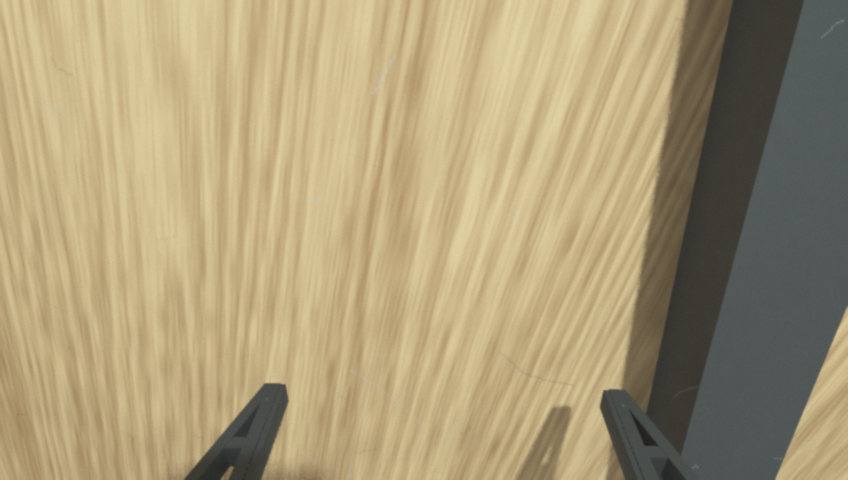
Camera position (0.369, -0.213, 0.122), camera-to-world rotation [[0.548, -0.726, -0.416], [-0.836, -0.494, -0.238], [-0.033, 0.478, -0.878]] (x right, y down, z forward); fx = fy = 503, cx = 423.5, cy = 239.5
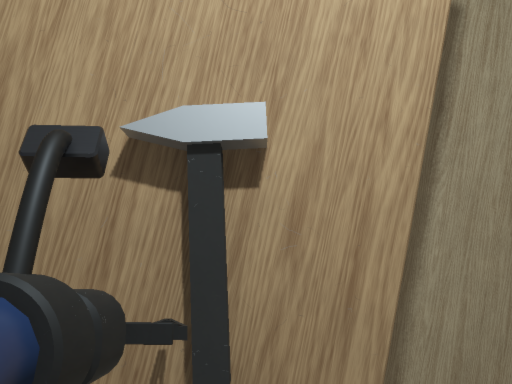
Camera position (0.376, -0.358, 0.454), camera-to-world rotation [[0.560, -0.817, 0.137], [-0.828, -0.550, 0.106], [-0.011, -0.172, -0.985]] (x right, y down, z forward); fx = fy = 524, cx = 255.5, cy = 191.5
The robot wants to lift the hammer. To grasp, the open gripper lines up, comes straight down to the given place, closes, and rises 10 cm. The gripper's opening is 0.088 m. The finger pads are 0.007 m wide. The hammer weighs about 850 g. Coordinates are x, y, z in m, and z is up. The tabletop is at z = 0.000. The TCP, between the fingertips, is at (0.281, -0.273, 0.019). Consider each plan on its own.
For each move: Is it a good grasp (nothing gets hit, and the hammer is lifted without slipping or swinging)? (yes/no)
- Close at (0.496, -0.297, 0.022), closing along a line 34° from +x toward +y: no
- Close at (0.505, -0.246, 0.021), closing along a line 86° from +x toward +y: no
